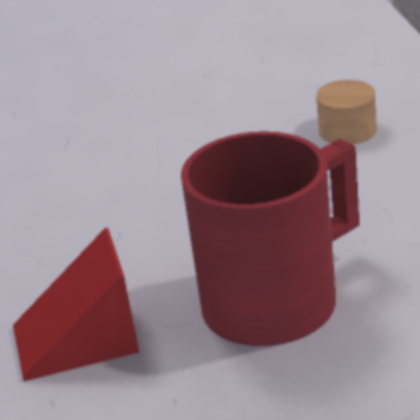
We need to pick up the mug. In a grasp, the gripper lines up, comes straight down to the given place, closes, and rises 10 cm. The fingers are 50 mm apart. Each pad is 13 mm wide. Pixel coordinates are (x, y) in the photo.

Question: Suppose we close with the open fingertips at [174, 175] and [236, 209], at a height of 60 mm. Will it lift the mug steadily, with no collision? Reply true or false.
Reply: true
